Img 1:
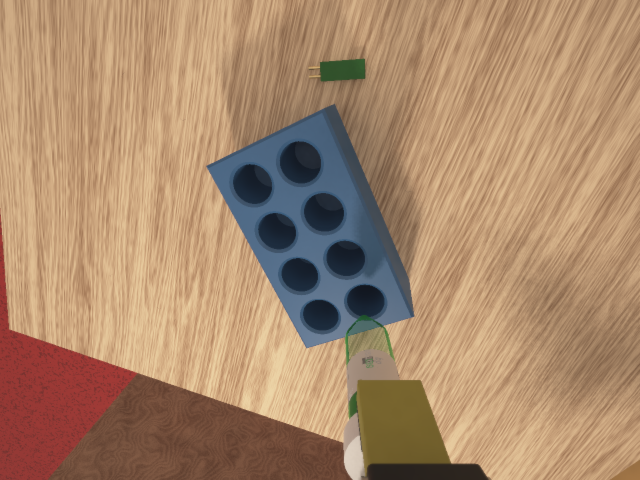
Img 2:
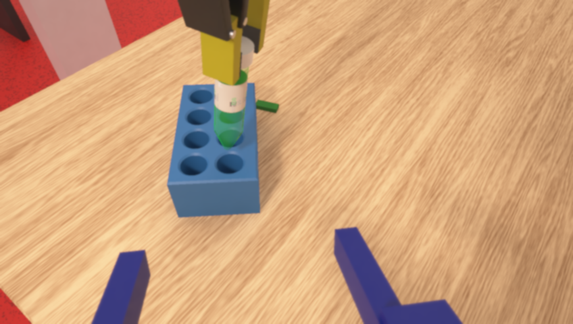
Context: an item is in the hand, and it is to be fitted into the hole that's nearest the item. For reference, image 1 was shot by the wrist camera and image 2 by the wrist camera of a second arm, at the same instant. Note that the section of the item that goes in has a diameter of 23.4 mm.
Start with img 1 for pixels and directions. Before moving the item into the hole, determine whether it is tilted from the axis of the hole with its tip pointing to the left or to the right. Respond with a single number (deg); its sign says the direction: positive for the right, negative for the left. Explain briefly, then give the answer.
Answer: Tip at [364, 319]
50 mm back along its center line: [372, 373]
If it were straight, that would be at [359, 380]
The difference has a component of 12.0 px to the right
At about 2.17 px/mm, that's 12.0 / 2.17 = 5.5 mm
Its tail end leans asin(5.5 / 50) = 6° that way, so its tip points to the left
=> -6

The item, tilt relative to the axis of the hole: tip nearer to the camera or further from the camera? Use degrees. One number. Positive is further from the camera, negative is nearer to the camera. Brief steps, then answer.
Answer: Tip at [364, 319]
50 mm back along its center line: [372, 373]
If it were straight, that would be at [359, 380]
The difference has a component of 7.3 px nearer to the camera
At about 1.69 px/mm, that's 7.3 / 1.69 = 4.3 mm
Its tail end leans asin(4.3 / 50) = 5° that way, so its tip points further from the camera
=> 5

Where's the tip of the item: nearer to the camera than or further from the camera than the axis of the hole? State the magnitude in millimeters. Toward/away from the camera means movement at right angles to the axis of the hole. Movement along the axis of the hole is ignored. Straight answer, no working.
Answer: 0.0 mm
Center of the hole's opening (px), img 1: [365, 302]
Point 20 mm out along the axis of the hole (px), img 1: [364, 320]
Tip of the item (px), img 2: [227, 147]
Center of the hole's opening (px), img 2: [229, 162]
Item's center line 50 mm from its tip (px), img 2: [230, 100]
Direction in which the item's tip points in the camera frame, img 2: [-0.15, 0.68, 0.72]
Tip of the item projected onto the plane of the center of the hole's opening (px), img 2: [229, 162]
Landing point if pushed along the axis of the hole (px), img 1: [365, 302]

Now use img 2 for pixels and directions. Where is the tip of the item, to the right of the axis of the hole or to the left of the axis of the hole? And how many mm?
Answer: Left, 0.1 mm

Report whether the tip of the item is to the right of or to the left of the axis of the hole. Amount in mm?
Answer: Left, 0.1 mm
